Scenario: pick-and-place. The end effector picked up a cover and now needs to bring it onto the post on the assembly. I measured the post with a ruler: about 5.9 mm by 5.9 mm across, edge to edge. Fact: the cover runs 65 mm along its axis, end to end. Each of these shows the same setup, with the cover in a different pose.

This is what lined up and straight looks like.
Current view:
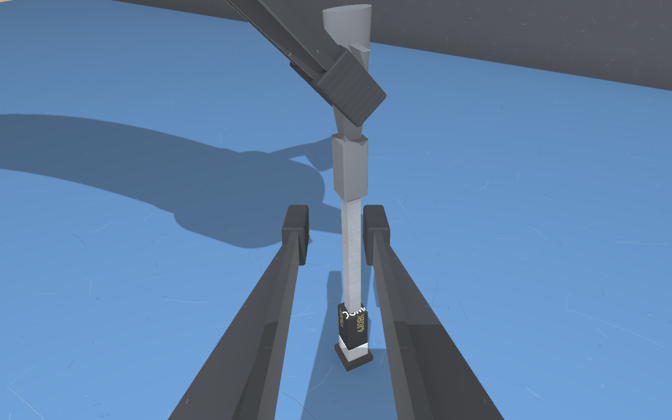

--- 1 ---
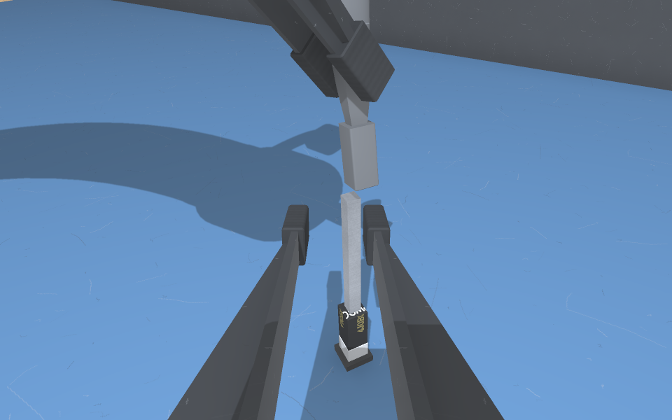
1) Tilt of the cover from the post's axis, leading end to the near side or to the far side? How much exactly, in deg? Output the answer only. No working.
Near side, 10°

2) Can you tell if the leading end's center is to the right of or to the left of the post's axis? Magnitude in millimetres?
Right, 4 mm

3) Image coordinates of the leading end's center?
(361, 184)

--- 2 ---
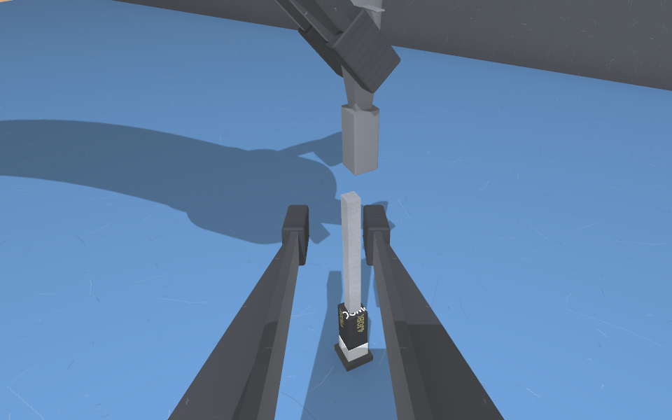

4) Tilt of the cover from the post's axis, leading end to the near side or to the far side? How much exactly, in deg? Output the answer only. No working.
0°

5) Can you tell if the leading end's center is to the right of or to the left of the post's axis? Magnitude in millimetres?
Right, 4 mm

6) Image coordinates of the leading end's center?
(360, 166)
